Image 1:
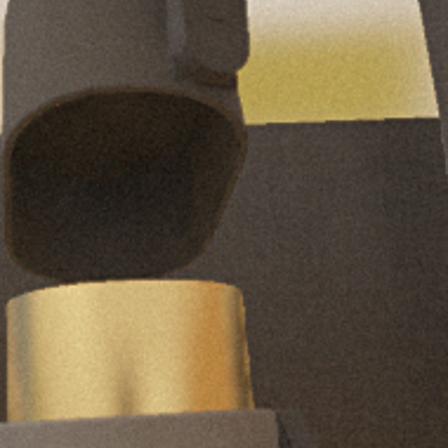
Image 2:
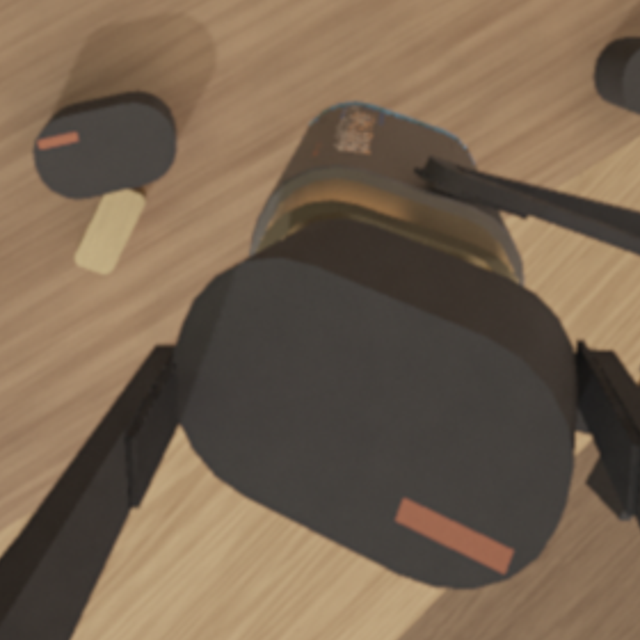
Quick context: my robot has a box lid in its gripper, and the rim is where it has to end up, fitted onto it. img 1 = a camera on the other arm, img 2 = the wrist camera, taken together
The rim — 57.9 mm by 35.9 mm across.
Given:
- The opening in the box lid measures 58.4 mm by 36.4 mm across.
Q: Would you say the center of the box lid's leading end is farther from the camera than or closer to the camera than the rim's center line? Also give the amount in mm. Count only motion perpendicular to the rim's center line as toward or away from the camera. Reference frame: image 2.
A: 1 mm farther

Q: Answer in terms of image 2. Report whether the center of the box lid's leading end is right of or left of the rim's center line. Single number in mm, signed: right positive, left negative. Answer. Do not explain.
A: 4

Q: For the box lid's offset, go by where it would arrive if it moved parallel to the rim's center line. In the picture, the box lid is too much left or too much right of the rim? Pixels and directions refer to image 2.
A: Too much right

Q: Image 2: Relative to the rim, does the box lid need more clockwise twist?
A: Yes.

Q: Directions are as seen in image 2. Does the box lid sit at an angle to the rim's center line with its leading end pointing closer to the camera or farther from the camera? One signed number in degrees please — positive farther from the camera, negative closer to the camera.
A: 6.1

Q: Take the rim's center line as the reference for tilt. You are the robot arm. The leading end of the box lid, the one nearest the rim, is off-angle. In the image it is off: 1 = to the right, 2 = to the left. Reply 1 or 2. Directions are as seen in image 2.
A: 1

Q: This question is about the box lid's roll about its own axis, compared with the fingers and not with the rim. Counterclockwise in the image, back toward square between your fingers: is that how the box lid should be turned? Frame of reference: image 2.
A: Yes

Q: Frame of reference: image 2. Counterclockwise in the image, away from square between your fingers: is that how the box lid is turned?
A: No
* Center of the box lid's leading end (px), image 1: x=117, y=204
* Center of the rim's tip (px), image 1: x=117, y=313
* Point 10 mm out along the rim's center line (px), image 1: x=114, y=255
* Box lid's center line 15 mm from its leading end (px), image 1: x=111, y=136
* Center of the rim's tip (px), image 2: x=386, y=302
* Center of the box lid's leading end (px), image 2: x=406, y=347
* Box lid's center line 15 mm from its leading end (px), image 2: x=384, y=380
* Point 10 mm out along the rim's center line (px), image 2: x=386, y=324
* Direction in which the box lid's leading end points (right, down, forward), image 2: [0.28, -0.10, 0.96]
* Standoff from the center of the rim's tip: 18 mm
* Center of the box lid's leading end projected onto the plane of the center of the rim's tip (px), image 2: x=404, y=305
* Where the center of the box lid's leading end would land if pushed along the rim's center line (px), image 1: x=122, y=310
